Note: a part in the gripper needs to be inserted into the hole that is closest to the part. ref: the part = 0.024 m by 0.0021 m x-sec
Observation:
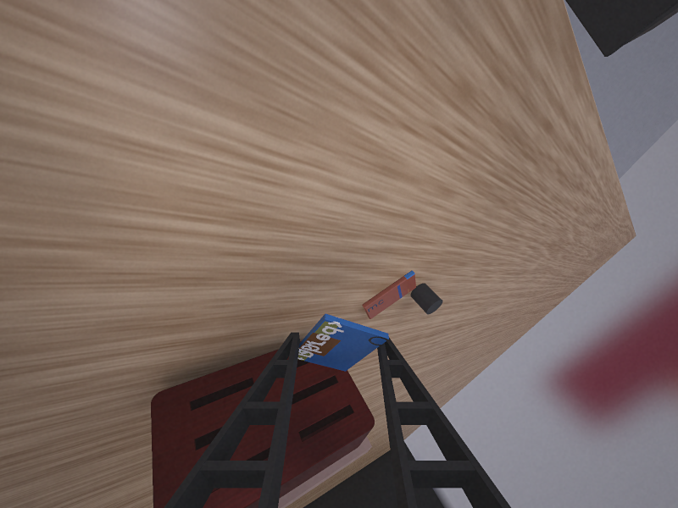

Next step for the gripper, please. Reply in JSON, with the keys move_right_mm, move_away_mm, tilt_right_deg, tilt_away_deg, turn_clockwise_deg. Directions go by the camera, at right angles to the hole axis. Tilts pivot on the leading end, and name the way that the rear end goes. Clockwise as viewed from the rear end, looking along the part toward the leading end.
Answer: {"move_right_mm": 0.9, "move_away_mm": 1.9, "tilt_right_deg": -17, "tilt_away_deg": 3, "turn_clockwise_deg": -30}
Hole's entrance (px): (313, 389)
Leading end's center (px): (319, 362)
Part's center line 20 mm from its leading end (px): (341, 341)
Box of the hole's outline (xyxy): [286, 375, 338, 405]
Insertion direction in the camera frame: [-0.20, 0.77, 0.60]
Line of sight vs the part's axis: 31°
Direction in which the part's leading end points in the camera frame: [-0.45, 0.63, 0.63]
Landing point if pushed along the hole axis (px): (310, 392)
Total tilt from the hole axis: 17°
